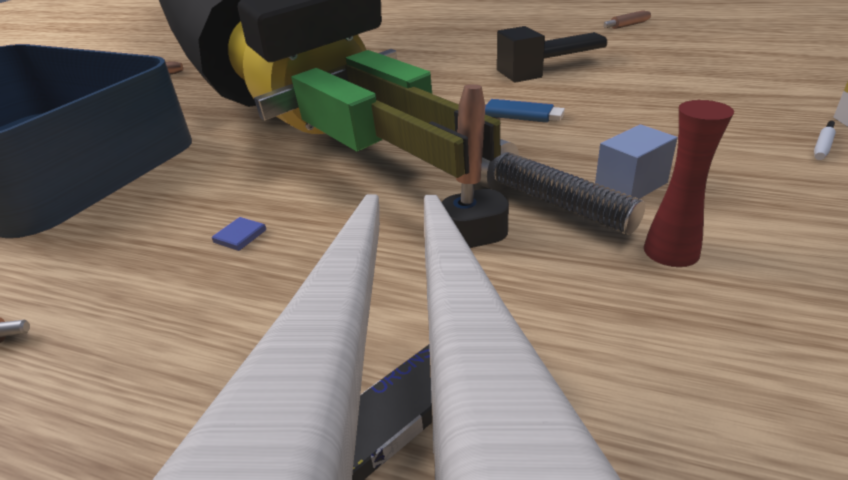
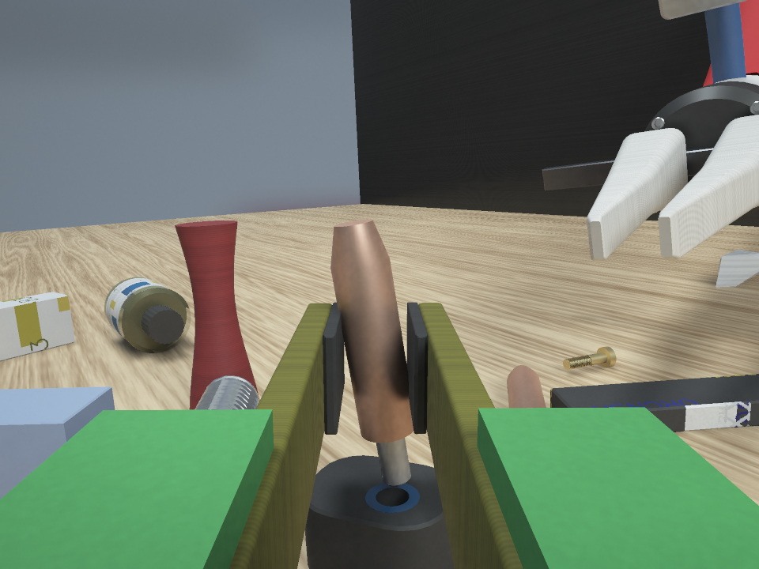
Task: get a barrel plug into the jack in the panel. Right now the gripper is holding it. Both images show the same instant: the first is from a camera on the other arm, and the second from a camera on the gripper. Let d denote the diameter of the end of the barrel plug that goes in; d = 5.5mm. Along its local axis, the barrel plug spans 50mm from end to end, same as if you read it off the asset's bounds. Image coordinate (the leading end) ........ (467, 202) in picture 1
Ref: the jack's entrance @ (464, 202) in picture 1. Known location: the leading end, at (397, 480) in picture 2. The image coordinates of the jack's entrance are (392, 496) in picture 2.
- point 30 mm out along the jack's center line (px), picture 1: (462, 139)
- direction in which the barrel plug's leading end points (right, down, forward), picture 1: [-0.01, 0.86, 0.51]
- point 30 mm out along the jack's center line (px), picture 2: (385, 342)
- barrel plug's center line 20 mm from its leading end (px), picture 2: (380, 383)
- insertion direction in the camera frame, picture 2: [0.04, 0.98, 0.19]
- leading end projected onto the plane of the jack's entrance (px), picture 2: (397, 488)
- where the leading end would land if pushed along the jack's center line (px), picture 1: (467, 205)

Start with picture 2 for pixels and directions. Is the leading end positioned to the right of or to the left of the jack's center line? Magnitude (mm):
1.0 mm right

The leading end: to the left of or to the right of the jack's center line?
right

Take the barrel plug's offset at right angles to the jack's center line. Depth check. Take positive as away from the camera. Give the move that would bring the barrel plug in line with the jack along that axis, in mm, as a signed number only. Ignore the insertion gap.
-2.7

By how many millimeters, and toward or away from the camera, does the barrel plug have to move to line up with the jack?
2.7 mm toward the camera.

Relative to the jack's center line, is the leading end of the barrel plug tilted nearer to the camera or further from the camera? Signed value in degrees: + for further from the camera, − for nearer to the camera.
1
